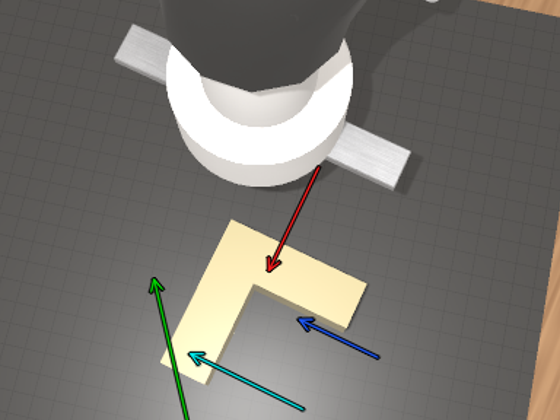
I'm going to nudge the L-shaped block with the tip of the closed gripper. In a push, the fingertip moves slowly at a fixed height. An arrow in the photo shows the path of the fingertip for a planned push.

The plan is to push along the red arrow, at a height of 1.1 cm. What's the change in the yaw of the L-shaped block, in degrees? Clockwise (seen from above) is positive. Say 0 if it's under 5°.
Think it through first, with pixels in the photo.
The push goes from (318, 167) to (268, 270).
In the photo, it goes mostly down.
The center of mass is at (254, 296).
The push's line passes through the center of mass.
Pushing down, through the center of mass, slides it with almost no turn.
Answer: 0
